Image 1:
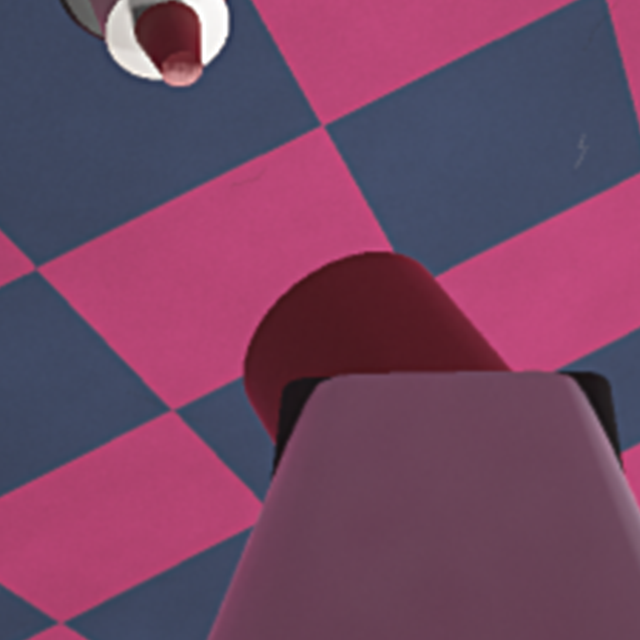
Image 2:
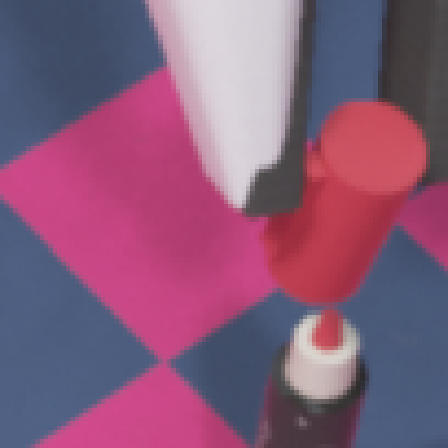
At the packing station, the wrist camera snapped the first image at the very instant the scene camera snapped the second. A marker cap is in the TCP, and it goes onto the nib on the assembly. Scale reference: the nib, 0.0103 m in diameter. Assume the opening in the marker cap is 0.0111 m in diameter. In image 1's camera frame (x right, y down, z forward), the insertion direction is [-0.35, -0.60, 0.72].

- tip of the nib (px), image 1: (181, 68)
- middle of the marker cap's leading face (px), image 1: (343, 340)
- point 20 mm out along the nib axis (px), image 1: (246, 254)
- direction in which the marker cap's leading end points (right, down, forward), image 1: [-0.49, -0.49, 0.72]
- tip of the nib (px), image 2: (331, 317)
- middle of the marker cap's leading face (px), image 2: (314, 261)
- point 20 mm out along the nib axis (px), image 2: (350, 229)
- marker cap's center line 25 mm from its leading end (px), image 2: (365, 162)
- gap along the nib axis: 22 mm
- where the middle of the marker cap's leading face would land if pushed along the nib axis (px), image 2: (295, 357)
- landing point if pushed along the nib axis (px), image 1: (261, 134)

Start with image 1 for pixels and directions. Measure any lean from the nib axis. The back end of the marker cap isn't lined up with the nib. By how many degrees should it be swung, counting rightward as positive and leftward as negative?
-10°

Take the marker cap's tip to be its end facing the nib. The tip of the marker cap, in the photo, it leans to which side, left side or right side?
left

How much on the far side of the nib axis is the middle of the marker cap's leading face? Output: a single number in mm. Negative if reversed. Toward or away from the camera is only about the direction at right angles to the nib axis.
9
